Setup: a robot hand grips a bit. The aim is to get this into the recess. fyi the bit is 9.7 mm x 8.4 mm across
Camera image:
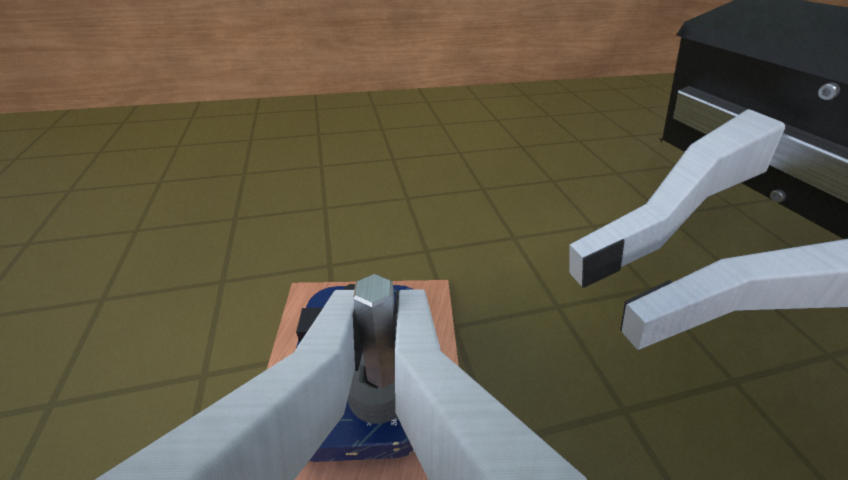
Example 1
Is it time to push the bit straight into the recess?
No. Move the bit 1.8 mm to the left and 5.2 mm away from the viewer. Then guide it straight in.
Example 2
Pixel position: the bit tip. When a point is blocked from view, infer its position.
(383, 373)
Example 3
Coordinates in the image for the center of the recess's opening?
(376, 371)
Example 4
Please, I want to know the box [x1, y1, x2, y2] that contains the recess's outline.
[362, 358, 391, 386]
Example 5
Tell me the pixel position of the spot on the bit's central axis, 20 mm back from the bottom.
(378, 333)
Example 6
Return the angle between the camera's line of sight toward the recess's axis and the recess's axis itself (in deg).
31
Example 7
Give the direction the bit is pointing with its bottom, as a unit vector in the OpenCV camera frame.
[-0.02, 0.73, 0.68]
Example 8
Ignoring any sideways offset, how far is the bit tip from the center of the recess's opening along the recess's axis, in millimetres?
7.3 mm
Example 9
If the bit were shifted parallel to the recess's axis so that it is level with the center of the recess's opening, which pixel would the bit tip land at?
(384, 386)
